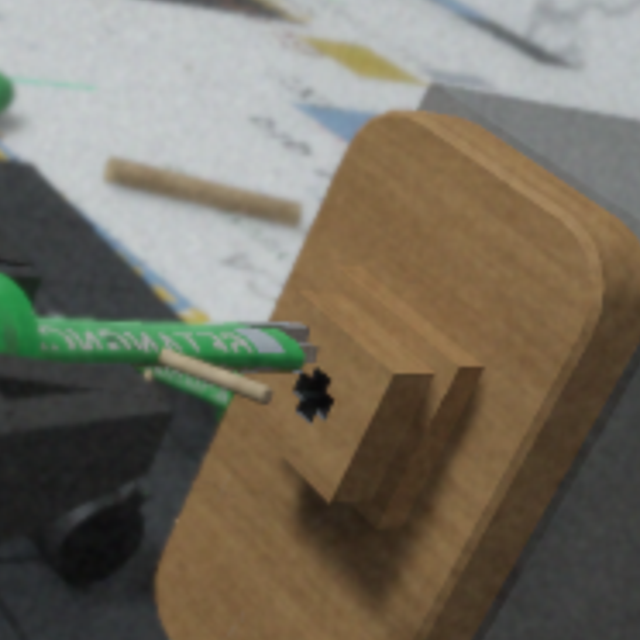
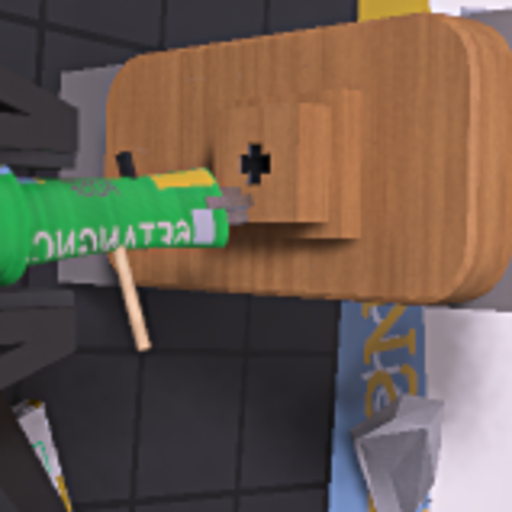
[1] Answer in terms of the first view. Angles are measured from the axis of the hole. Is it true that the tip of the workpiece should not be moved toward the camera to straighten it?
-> No

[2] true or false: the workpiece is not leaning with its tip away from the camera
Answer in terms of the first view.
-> false

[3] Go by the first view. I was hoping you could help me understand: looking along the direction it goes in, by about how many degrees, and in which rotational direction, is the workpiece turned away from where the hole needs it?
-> 18° counterclockwise

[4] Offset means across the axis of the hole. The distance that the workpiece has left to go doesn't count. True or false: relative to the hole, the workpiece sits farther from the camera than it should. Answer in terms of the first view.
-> False

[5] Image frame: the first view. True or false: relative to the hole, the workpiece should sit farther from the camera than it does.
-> True

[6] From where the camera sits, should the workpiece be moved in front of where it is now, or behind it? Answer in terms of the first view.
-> behind

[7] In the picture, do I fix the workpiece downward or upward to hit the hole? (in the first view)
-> Fix it downward in the picture.

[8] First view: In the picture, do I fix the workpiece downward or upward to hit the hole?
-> Fix it downward in the picture.
